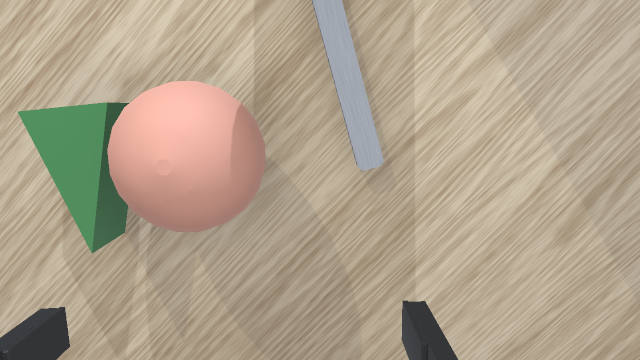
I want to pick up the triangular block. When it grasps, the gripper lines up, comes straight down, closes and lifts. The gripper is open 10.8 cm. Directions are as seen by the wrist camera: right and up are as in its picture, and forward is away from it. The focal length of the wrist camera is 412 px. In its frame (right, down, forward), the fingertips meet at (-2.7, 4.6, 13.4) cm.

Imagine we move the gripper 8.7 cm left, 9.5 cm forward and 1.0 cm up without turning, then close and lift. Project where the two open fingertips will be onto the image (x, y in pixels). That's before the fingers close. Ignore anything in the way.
(15, 247) and (211, 243)

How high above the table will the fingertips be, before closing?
1.8 cm

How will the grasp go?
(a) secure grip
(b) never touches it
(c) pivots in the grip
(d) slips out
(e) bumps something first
a
